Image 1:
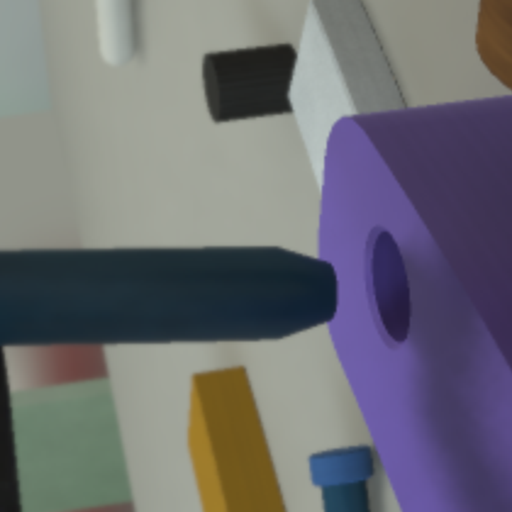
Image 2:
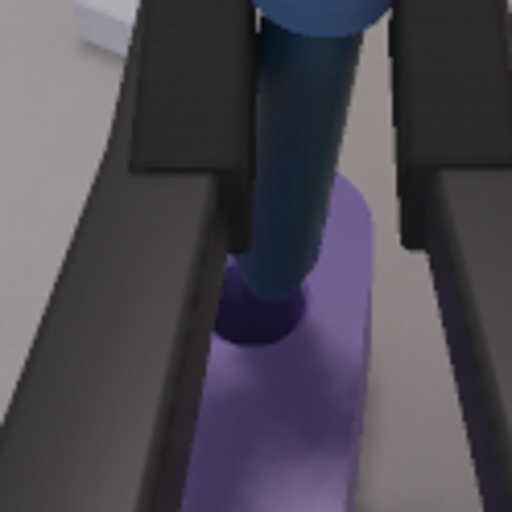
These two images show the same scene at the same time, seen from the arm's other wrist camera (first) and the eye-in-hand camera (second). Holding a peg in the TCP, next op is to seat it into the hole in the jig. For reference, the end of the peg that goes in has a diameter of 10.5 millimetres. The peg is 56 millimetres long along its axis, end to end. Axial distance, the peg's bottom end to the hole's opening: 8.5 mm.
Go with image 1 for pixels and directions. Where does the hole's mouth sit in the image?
(386, 287)
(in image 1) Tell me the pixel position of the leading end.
(327, 291)
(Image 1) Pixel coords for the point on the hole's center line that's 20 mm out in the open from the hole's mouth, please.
(226, 314)
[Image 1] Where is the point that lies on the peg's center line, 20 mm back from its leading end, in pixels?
(157, 295)
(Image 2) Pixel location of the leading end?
(271, 278)
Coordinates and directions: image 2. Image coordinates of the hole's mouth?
(253, 299)
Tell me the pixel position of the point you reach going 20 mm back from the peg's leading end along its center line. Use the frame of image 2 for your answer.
(287, 177)
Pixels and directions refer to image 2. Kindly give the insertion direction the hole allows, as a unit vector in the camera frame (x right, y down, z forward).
[0.02, 0.64, 0.77]
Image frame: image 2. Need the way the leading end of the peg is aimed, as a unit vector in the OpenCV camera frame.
[-0.11, 0.66, 0.74]
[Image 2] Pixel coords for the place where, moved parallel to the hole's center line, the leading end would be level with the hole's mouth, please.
(273, 314)
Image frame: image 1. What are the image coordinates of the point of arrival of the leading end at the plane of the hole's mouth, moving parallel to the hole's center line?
(395, 280)
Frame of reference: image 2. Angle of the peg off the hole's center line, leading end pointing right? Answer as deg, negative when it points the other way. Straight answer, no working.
-8
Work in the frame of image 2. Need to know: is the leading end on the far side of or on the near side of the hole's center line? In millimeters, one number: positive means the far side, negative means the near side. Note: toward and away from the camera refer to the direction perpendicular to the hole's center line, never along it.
-3
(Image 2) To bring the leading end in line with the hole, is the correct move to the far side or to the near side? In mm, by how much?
3 mm to the far side
